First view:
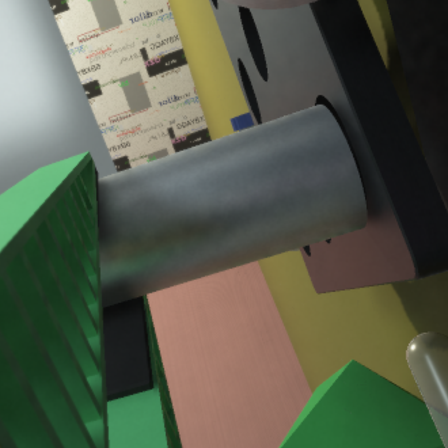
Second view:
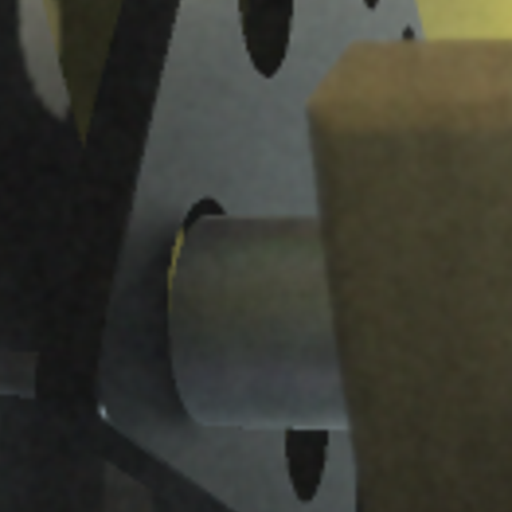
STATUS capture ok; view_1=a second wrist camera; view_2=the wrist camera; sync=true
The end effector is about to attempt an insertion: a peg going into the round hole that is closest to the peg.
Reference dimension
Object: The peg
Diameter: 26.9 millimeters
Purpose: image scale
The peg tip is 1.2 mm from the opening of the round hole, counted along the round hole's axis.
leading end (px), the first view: (340, 166)
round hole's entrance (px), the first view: (339, 157)
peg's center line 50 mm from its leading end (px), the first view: (111, 239)
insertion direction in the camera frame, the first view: [0.94, -0.31, -0.15]
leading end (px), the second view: (208, 320)
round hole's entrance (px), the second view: (208, 304)
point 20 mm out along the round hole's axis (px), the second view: (354, 306)
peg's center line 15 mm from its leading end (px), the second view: (319, 322)
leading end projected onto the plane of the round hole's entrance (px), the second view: (199, 320)
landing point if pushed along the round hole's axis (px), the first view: (345, 164)
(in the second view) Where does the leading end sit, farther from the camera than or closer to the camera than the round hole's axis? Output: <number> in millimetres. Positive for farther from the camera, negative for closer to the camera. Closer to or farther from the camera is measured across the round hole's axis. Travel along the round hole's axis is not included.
-3
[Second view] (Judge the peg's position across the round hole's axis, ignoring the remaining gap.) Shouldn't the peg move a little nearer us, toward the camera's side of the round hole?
No
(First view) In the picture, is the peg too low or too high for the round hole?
It's too low in the picture.
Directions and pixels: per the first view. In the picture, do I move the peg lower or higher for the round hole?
Move it higher in the picture.
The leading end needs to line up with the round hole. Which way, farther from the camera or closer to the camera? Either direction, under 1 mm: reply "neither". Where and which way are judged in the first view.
farther
